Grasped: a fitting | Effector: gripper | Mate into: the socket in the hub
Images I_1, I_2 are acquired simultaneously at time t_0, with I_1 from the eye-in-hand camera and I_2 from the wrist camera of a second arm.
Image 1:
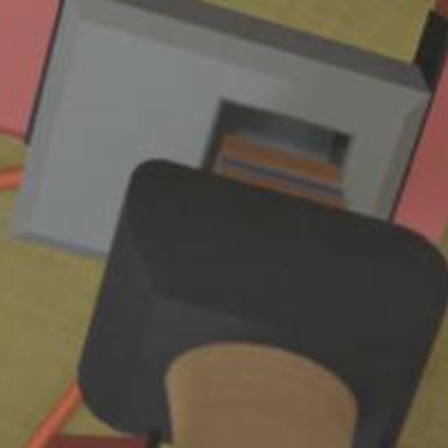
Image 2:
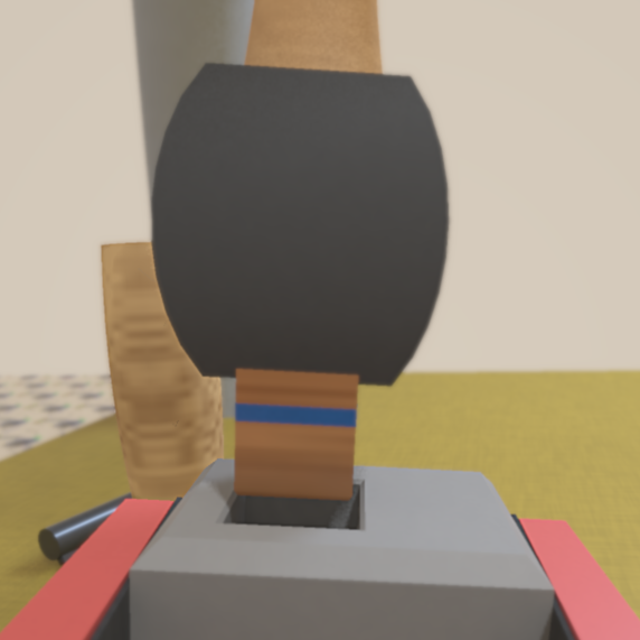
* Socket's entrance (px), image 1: [268, 181]
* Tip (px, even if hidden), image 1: [265, 202]
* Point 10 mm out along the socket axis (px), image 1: [268, 212]
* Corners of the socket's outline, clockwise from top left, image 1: [222, 101], [351, 138], [312, 257], [187, 222]
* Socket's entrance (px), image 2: [297, 499]
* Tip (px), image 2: [298, 478]
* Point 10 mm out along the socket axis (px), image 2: [300, 416]
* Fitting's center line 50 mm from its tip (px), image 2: [315, 25]
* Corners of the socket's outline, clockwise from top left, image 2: [246, 474], [360, 480], [360, 528], [221, 521]
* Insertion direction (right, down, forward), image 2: [-0.06, 0.98, 0.19]
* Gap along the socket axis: 0.18 cm
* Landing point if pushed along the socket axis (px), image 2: [298, 493]
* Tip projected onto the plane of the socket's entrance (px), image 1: [265, 196]
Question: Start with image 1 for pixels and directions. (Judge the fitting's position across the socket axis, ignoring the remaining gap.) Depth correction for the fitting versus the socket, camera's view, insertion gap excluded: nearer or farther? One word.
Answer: nearer
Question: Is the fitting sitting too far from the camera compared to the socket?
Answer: Yes
